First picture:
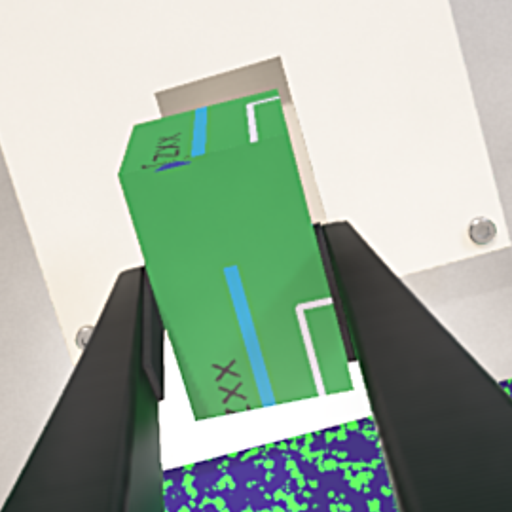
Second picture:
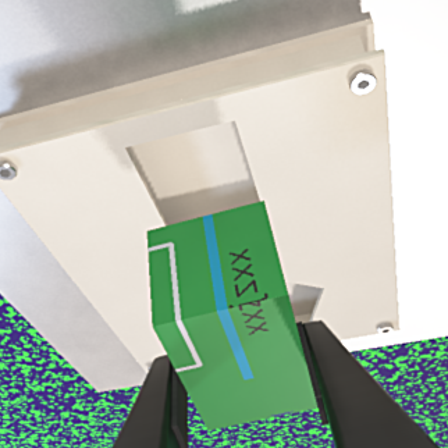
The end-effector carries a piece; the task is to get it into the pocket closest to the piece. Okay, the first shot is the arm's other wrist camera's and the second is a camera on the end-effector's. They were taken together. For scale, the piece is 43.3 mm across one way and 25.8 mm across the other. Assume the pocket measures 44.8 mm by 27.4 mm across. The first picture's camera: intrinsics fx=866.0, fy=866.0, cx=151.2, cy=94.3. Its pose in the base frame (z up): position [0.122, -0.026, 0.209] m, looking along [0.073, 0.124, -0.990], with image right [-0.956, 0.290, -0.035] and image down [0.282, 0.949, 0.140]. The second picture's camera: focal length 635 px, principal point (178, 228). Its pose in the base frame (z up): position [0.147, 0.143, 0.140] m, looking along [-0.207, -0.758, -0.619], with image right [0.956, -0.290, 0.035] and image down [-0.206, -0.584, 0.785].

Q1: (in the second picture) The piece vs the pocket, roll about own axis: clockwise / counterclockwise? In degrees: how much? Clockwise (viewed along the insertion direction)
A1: Clockwise, 1.3°

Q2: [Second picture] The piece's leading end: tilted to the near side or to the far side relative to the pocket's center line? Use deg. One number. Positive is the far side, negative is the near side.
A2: +6.8

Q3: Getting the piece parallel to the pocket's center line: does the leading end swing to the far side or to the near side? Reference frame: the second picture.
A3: Near side

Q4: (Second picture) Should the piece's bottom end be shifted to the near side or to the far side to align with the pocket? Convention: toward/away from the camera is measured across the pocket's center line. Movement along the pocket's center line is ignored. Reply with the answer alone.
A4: Far side

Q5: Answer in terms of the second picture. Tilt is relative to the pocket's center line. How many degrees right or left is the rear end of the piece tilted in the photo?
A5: 3.1° right.

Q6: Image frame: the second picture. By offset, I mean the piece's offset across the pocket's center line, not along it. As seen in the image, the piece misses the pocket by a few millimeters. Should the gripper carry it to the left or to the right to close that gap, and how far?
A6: To the left, 4 mm

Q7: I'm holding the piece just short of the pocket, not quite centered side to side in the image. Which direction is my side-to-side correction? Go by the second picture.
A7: Leftward.

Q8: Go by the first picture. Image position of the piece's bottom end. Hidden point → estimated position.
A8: (236, 218)

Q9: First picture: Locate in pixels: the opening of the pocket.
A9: (246, 175)

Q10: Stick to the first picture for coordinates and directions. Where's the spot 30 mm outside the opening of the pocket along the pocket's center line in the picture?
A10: (258, 214)

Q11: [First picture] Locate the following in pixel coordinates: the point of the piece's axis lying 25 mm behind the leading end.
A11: (239, 284)

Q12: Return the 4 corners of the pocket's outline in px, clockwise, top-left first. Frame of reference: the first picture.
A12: (153, 92), (280, 55), (337, 256), (213, 290)

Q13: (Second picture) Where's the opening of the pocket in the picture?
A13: (203, 193)

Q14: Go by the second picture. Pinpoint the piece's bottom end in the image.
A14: (227, 278)

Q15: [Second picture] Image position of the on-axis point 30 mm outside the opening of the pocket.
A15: (211, 289)

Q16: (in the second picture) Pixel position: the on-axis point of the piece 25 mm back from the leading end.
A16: (243, 369)

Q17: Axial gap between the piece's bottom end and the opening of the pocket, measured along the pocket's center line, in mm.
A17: 28 mm

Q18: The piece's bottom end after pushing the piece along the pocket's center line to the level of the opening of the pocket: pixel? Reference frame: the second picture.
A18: (218, 189)

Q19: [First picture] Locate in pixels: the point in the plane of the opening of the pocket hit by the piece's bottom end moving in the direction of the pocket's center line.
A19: (227, 181)

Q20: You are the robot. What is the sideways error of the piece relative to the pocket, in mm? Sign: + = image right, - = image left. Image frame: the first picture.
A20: -4 mm

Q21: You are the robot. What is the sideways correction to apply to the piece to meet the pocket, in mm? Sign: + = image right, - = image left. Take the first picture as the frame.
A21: +4 mm
